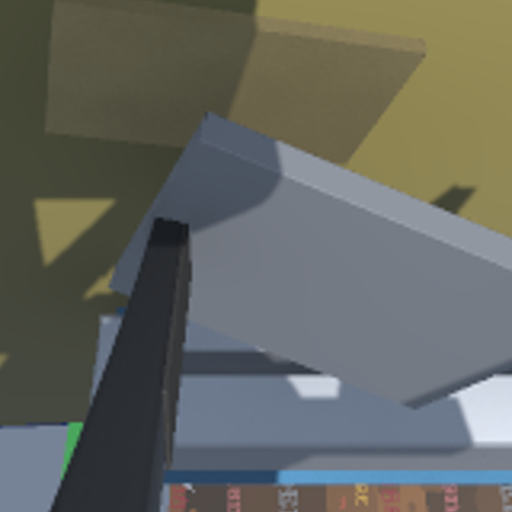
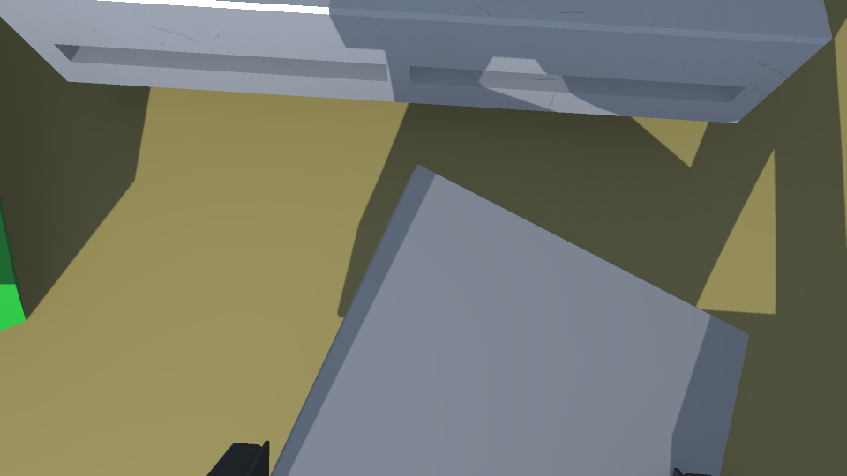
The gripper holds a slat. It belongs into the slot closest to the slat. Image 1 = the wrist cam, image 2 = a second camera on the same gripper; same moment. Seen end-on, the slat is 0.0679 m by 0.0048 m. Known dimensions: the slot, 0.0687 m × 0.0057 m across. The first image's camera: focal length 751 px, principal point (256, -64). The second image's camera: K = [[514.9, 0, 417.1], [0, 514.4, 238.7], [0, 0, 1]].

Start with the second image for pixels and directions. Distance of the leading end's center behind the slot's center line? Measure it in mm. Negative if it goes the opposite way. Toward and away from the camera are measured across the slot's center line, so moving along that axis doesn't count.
-4.0
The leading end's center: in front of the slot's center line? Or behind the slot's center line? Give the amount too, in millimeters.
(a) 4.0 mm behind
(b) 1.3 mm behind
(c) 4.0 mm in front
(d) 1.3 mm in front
c
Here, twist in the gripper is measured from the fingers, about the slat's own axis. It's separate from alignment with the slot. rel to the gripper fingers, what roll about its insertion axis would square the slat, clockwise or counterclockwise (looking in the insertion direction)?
counterclockwise
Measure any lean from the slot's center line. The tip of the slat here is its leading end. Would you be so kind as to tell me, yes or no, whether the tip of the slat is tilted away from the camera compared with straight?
Yes
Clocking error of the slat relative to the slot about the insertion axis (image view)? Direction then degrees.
CW 15 deg
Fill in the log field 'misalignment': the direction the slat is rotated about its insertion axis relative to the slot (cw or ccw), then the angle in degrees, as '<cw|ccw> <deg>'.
cw 15
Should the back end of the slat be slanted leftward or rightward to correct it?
It should be slanted rightward.
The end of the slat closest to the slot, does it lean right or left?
It leans right.
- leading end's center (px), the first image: (265, 337)
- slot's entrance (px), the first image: (261, 363)
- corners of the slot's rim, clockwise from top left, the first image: (123, 350), (399, 350), (402, 376), (120, 376)
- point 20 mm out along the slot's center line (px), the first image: (262, 341)
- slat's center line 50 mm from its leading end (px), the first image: (372, 253)
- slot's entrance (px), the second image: (573, 84)
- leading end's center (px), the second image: (584, 255)
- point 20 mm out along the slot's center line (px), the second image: (577, 170)
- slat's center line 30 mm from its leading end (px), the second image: (530, 419)
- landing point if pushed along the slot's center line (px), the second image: (576, 72)
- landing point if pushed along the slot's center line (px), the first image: (264, 382)
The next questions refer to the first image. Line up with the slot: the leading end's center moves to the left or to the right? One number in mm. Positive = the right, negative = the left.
-0.6
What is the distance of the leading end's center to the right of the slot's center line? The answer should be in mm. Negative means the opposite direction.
0.6
